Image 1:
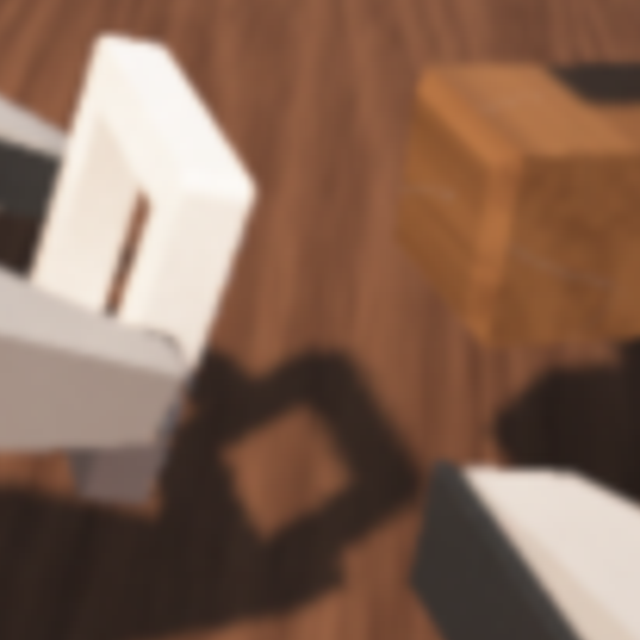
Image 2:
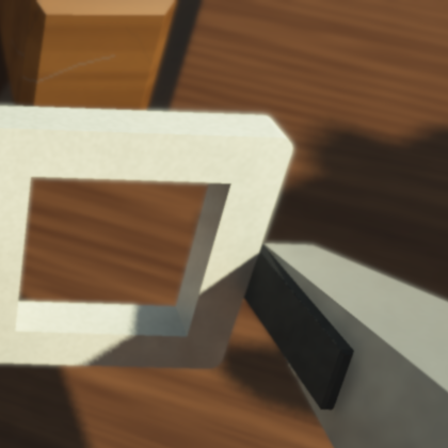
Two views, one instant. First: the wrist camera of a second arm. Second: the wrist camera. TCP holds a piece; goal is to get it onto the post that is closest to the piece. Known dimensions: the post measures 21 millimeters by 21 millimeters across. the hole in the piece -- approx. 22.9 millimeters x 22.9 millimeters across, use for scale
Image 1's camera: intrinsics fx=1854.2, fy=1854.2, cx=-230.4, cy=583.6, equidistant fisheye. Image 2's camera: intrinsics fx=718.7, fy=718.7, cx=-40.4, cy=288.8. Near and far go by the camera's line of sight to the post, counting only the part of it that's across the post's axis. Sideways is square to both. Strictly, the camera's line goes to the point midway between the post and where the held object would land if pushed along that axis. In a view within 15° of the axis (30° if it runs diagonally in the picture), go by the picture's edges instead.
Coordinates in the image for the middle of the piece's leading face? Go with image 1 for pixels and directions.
(156, 268)

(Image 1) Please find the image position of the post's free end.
(440, 205)

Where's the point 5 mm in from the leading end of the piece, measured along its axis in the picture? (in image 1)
(108, 260)

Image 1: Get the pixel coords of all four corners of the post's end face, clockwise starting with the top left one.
(415, 92), (491, 165), (463, 321), (393, 240)

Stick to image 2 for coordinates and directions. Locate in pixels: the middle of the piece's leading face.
(106, 234)

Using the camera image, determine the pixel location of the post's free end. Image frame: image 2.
(95, 68)

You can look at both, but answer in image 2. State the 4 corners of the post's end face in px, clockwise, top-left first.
(46, 14), (164, 15), (137, 115), (32, 116)

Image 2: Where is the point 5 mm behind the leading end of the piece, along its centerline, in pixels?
(113, 255)

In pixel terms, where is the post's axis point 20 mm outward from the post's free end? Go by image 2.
(123, 151)

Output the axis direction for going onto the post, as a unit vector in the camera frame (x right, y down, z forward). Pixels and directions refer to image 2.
[-0.06, -0.75, 0.66]

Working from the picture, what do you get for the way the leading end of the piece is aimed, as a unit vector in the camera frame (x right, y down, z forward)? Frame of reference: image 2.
[0.01, -0.60, 0.80]

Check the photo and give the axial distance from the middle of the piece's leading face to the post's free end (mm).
29

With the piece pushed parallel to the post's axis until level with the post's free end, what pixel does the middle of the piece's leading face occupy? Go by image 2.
(70, 105)

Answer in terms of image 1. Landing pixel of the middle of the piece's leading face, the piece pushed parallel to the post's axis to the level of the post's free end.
(419, 250)

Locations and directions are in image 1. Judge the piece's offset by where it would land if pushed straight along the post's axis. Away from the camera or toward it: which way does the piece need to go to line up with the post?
toward

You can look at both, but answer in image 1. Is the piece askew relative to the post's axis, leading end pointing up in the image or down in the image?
down

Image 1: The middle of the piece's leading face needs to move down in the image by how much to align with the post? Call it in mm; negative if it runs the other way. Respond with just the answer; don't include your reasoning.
-4

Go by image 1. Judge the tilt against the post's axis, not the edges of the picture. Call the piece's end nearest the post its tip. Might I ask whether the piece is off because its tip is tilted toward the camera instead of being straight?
No

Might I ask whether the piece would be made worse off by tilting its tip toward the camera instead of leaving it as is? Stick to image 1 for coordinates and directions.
No

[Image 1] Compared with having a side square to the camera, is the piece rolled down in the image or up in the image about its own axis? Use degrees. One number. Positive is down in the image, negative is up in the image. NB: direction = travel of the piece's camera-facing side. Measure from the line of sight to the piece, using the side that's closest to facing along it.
25
